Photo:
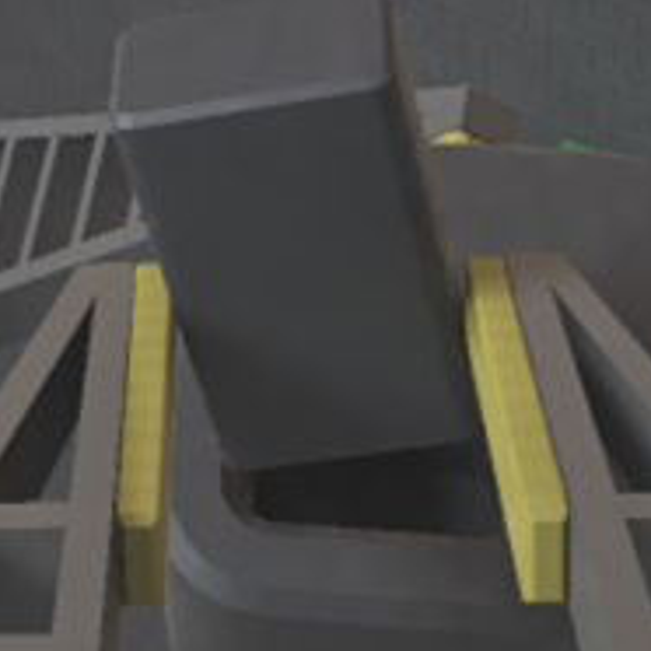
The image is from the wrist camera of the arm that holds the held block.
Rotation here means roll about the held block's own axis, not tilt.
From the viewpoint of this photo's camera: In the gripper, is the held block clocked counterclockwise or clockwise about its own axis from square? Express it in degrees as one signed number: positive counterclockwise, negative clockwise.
-1.8

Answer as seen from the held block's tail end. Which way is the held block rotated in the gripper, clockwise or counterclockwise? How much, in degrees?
1.8° clockwise

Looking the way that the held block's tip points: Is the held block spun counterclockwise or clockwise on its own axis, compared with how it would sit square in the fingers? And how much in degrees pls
1.8° clockwise
